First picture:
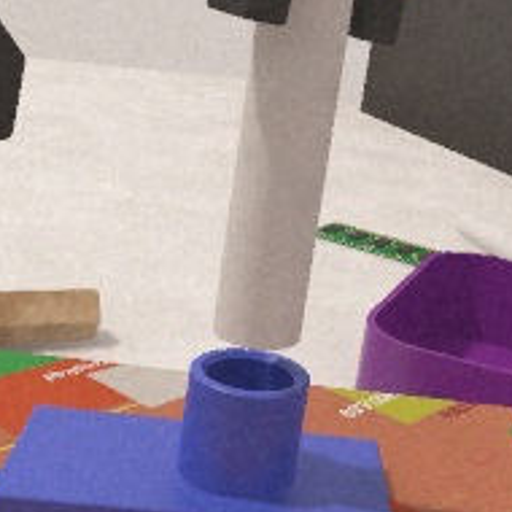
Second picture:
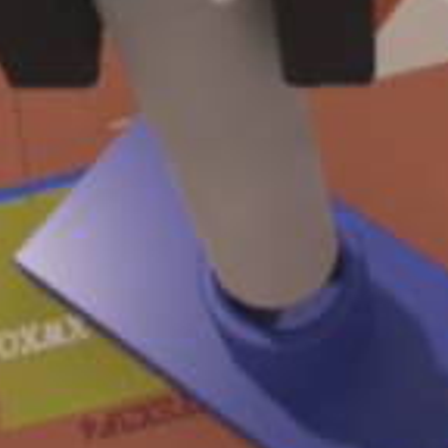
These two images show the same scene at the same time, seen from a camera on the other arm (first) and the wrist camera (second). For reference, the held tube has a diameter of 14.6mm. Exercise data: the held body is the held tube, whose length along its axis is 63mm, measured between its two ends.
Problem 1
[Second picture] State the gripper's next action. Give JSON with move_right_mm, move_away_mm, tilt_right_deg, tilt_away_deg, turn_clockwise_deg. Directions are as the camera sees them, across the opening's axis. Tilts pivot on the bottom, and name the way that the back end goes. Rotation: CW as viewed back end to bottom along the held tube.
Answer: {"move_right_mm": 0.1, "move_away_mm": 0.1, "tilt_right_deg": 0, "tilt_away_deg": 0, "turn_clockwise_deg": 0}
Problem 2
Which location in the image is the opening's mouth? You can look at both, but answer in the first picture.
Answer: (251, 370)
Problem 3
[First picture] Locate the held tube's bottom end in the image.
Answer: (256, 333)
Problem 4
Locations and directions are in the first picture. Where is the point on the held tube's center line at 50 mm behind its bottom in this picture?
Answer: (301, 32)
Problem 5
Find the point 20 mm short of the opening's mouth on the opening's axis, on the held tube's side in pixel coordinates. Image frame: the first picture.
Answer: (268, 255)
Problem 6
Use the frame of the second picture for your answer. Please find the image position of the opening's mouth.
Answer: (281, 267)
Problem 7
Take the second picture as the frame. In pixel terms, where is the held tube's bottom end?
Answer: (274, 247)
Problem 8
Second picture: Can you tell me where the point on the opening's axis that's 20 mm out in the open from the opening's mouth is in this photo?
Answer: (259, 199)
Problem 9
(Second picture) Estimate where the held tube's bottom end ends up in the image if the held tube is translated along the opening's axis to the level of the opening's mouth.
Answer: (280, 268)
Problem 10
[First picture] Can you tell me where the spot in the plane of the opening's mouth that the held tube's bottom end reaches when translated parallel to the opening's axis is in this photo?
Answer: (251, 370)
